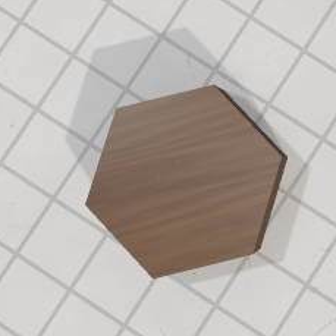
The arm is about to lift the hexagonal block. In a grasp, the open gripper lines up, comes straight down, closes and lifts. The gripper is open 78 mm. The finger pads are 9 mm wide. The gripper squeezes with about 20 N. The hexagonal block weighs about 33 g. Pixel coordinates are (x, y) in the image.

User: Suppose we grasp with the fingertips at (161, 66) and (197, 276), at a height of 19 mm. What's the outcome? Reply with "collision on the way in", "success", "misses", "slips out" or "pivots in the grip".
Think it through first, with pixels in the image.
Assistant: Way in: clear.
Between the pads: nothing. They close 3 mm short of it.
Answer: misses
